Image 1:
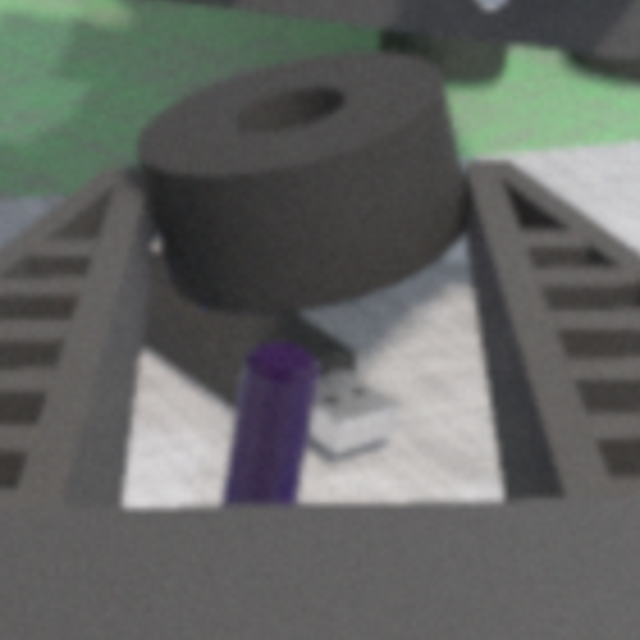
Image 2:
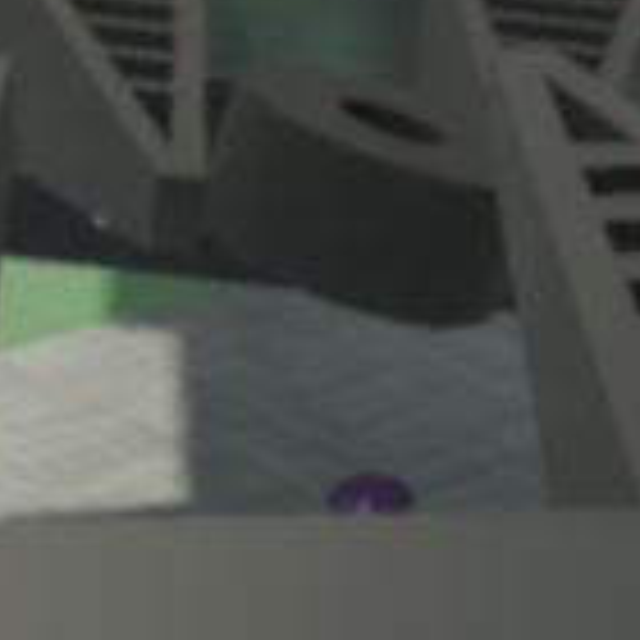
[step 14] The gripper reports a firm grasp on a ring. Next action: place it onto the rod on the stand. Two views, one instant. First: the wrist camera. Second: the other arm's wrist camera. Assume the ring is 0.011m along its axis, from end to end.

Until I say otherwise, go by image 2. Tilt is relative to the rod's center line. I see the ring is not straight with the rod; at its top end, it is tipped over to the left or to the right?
It is tipped to the right.
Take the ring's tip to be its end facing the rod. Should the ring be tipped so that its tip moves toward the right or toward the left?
Its tip should move toward the right.
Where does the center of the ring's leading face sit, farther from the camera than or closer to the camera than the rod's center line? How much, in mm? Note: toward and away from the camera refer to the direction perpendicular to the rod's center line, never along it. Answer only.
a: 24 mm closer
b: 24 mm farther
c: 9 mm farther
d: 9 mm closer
c
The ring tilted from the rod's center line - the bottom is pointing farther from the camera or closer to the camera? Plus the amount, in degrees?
1° closer
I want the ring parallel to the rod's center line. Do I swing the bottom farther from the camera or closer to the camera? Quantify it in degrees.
1° farther
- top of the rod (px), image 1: x=284, y=356
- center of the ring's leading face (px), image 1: x=320, y=242
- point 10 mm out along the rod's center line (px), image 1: x=302, y=246
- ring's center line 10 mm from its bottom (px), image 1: x=292, y=124
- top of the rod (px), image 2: x=370, y=486
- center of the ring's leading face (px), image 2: x=344, y=259
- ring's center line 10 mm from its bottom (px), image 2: x=386, y=136
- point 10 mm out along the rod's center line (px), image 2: x=364, y=354
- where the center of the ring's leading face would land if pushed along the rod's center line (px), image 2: x=352, y=440
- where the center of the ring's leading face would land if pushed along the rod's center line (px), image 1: x=291, y=408
